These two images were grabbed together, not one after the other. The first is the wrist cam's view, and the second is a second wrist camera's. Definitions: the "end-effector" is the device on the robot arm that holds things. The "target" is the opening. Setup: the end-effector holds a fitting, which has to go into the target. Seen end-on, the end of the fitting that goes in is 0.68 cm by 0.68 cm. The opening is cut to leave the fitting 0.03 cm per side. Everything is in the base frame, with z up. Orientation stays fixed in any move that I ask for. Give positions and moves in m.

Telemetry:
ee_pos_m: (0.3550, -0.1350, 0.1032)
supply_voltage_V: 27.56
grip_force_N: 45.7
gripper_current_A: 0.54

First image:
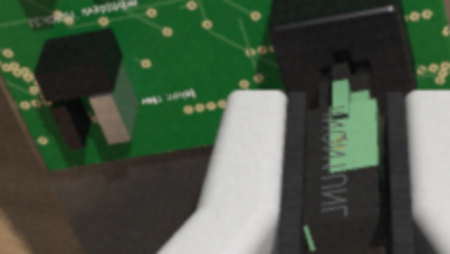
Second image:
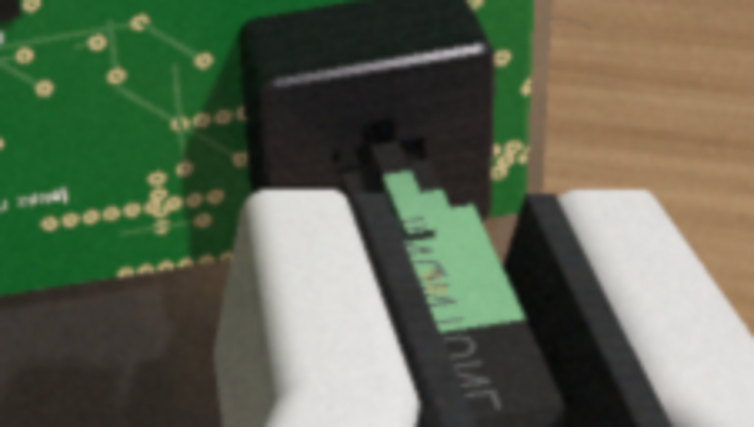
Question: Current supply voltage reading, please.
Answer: 27.56 V
